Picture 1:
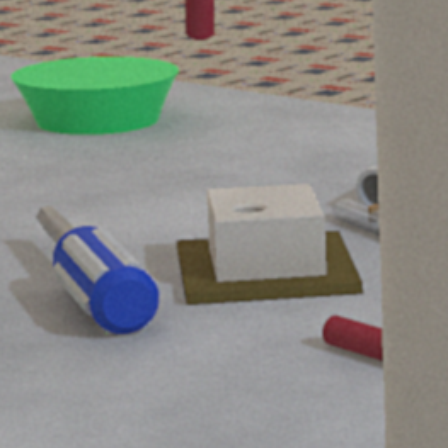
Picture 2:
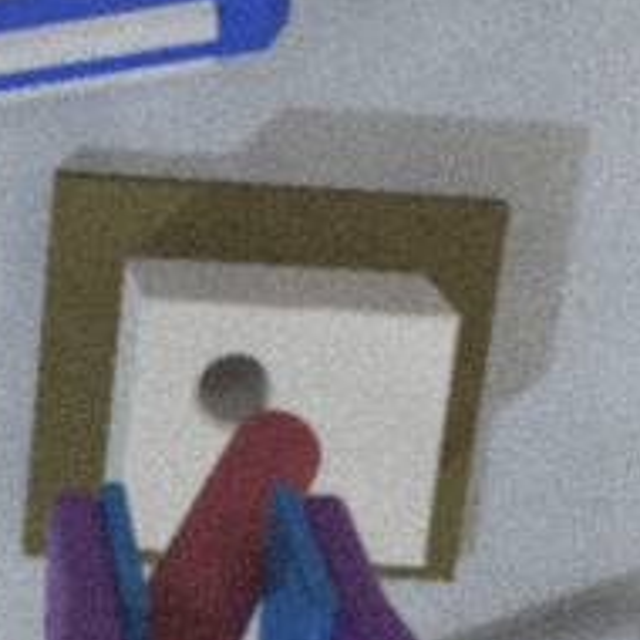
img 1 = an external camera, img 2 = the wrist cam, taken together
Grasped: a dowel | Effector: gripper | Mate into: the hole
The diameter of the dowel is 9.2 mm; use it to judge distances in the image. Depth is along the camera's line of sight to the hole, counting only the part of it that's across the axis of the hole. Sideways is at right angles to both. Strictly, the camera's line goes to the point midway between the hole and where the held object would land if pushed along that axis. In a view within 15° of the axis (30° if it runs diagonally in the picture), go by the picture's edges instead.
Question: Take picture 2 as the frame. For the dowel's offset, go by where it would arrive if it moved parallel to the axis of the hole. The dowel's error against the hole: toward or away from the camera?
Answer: Toward
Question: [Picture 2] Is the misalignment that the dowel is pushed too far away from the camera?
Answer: No
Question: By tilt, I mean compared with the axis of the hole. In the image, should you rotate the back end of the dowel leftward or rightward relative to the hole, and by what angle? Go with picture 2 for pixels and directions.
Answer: Rightward, 17°
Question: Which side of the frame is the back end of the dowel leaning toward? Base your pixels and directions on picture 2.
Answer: Left
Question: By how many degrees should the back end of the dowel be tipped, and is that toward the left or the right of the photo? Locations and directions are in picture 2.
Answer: 17°, toward the right.
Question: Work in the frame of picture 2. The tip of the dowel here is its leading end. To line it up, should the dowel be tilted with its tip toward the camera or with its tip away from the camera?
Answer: Tilt it 9° with its tip toward the camera.
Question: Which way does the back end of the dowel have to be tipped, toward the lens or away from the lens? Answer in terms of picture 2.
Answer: Away from the lens
